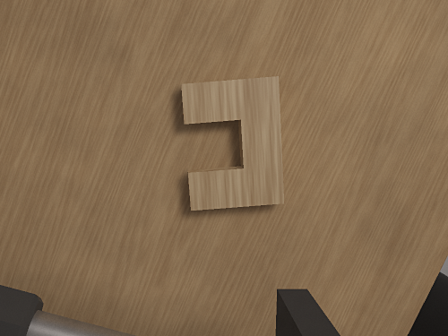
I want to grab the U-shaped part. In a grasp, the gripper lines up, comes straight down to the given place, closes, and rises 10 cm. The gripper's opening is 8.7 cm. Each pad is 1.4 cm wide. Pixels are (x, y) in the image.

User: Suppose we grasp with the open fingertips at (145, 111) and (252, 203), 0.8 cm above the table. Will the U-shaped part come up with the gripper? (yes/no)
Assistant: no
